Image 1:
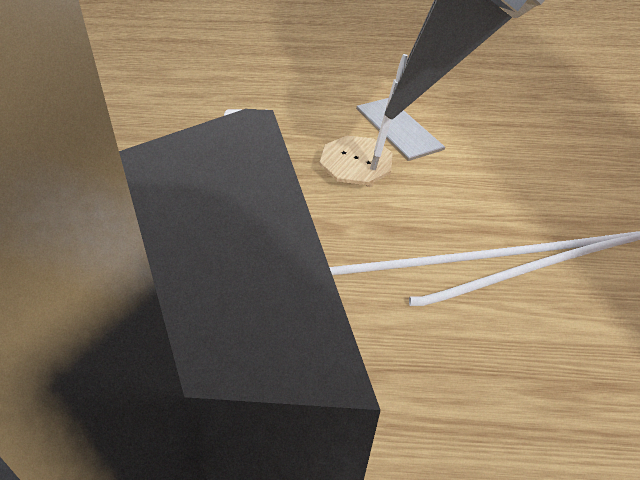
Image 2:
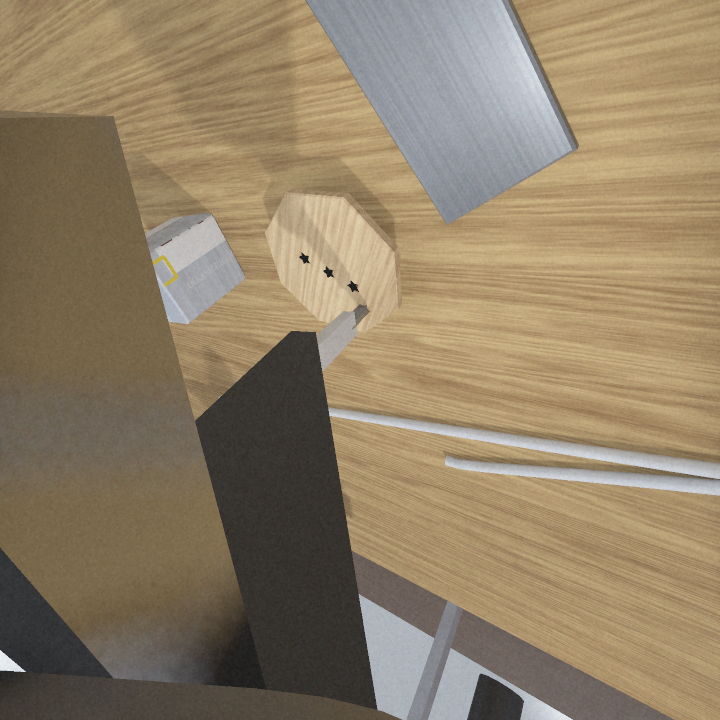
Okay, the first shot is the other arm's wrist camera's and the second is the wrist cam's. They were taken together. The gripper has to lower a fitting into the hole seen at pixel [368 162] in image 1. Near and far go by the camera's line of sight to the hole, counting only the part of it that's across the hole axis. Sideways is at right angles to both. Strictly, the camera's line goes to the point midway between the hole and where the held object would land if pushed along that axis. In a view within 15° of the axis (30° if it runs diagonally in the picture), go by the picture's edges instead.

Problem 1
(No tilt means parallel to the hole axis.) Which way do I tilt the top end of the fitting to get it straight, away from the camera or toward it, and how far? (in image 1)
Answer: Toward the camera, 14 degrees
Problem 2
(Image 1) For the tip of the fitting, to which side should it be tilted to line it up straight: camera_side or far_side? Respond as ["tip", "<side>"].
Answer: ["tip", "far_side"]
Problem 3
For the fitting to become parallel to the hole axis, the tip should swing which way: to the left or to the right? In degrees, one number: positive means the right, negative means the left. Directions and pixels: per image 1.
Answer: 7
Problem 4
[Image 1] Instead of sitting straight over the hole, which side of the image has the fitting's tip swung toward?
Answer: Left
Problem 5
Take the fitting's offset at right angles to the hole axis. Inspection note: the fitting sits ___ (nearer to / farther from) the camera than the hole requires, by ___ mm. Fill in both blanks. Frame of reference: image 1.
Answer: Nearer to, 7 mm
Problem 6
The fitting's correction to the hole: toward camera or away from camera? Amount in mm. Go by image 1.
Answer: Away from camera, 7 mm.
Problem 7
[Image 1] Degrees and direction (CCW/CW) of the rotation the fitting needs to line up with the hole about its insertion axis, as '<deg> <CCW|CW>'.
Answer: 29 CW
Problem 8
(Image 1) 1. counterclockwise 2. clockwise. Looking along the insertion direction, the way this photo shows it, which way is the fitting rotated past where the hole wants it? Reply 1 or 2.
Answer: 1
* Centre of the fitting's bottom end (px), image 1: (372, 169)
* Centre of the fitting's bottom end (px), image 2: (364, 309)
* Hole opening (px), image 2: (353, 286)
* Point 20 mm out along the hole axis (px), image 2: (317, 325)
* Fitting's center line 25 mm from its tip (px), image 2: (327, 345)
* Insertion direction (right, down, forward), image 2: [0.49, -0.65, 0.58]
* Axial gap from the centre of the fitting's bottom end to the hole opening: 1 mm
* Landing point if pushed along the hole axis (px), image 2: (365, 307)
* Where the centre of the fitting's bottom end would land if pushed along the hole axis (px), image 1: (372, 170)
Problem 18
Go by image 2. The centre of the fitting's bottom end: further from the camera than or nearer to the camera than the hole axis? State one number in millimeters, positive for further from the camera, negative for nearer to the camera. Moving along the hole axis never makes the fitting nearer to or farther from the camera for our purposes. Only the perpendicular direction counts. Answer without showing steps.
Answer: 4
